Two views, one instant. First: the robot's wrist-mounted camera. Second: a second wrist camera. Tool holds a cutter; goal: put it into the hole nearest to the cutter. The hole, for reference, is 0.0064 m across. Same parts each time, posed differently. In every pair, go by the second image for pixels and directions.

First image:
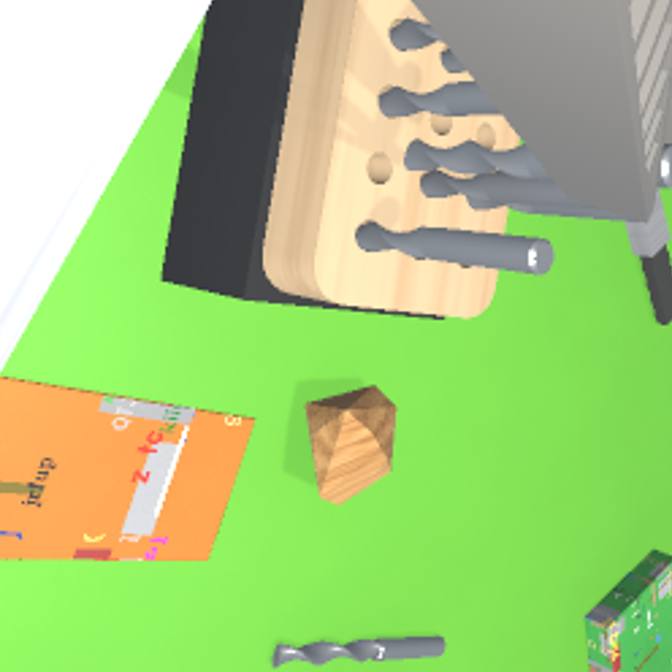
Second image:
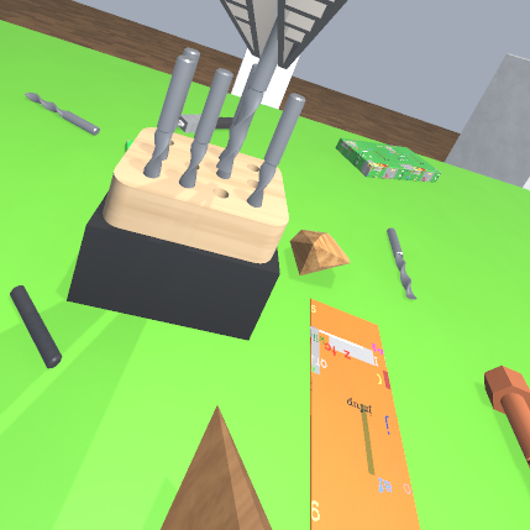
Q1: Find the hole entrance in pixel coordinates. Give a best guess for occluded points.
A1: [221, 193]

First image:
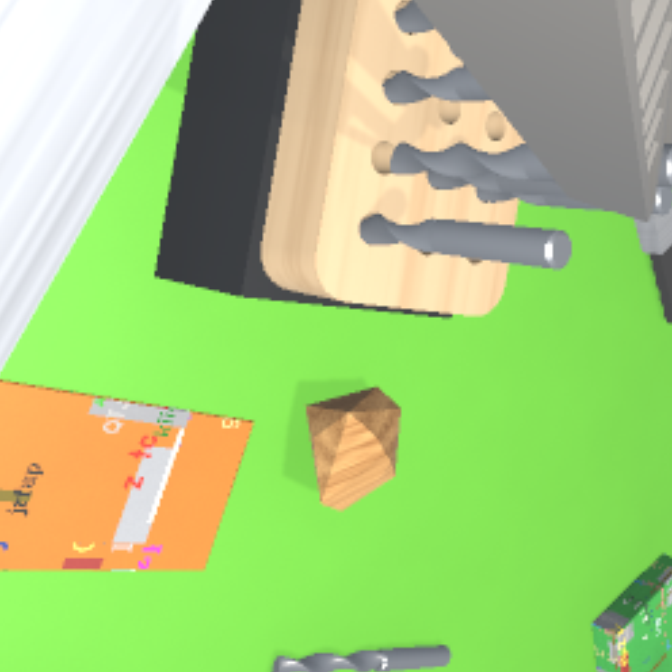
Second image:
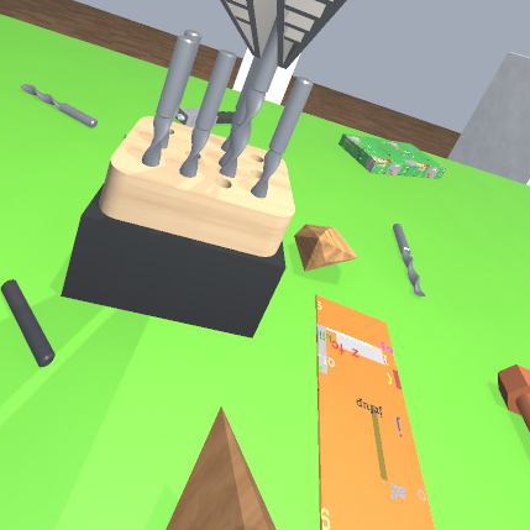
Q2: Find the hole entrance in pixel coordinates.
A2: [223, 182]

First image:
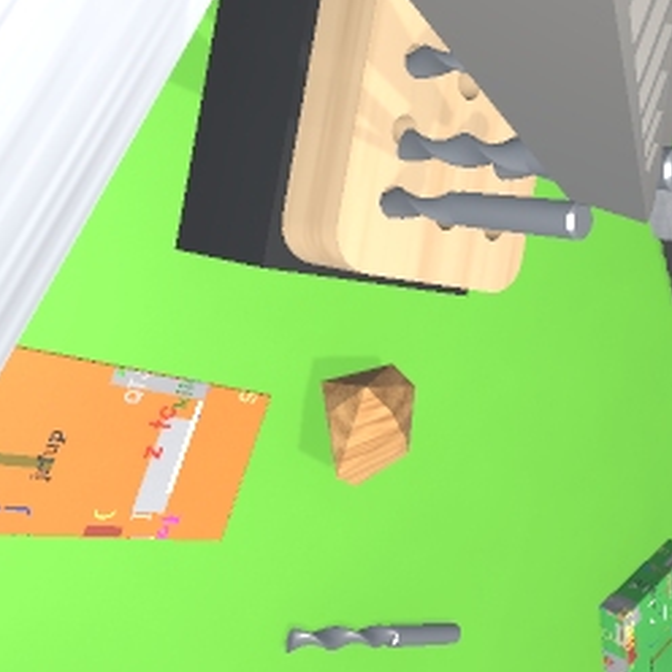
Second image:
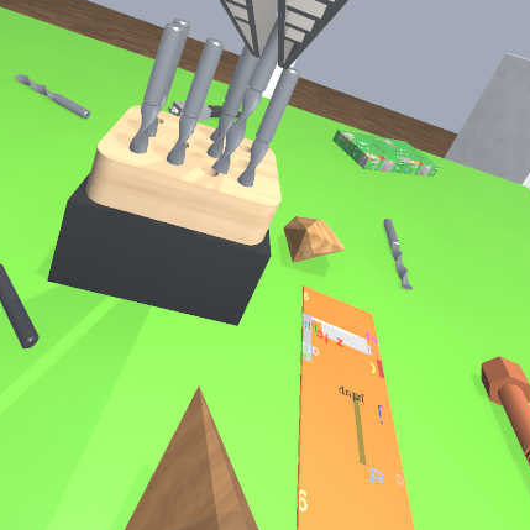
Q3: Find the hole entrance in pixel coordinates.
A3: [210, 171]

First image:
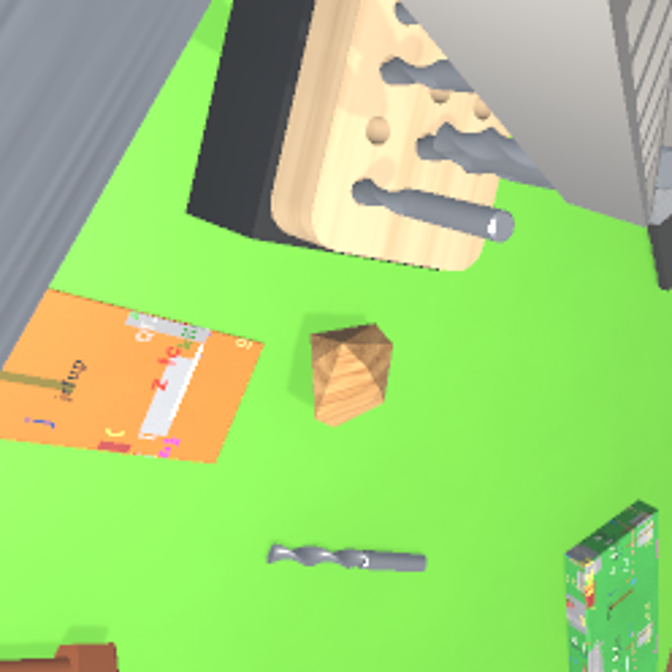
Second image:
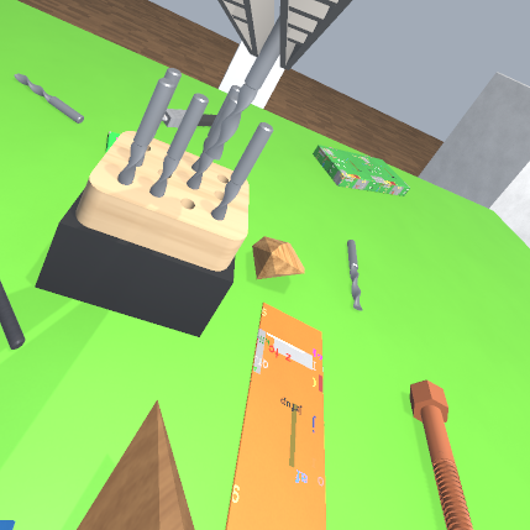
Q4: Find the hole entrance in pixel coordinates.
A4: [187, 203]
